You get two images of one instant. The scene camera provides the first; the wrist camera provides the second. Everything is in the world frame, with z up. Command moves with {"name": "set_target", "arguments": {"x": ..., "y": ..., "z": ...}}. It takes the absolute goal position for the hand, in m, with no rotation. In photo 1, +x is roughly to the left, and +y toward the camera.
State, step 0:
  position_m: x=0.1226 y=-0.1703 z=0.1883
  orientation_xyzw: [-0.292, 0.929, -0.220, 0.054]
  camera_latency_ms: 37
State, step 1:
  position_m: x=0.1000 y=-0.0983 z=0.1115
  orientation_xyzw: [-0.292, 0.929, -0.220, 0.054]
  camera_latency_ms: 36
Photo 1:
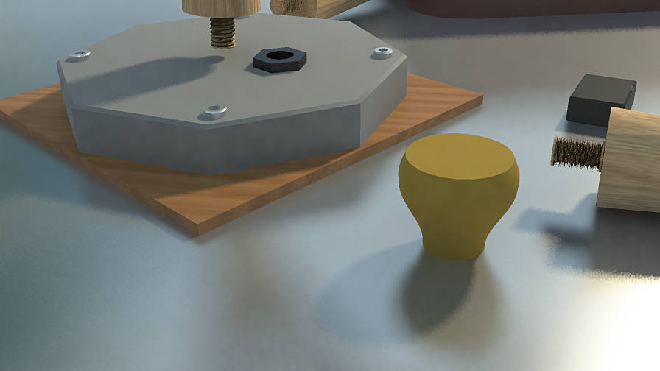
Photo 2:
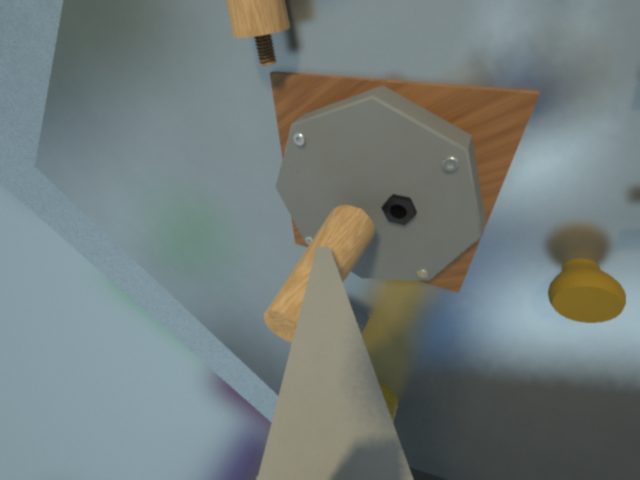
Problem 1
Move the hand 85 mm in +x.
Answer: {"name": "set_target", "arguments": {"x": 0.1850, "y": -0.0983, "z": 0.1115}}
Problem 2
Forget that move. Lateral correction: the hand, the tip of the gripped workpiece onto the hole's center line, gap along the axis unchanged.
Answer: {"name": "set_target", "arguments": {"x": 0.0816, "y": -0.0890, "z": 0.1115}}
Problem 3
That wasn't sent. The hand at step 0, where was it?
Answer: x=0.1226 y=-0.1703 z=0.1883
